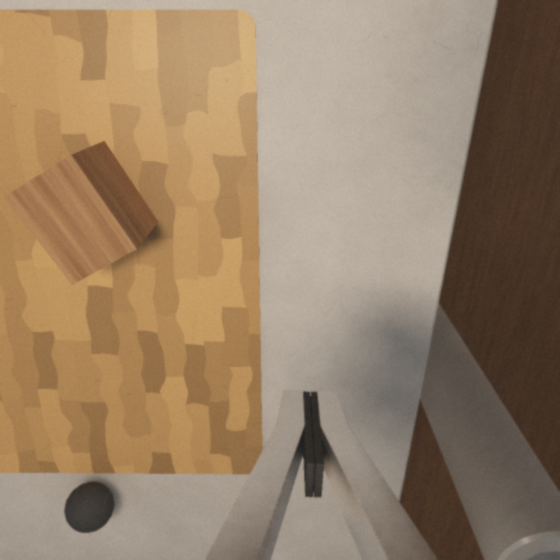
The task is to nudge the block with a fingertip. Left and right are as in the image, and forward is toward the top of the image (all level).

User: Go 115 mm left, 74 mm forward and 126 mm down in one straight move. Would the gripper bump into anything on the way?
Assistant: No
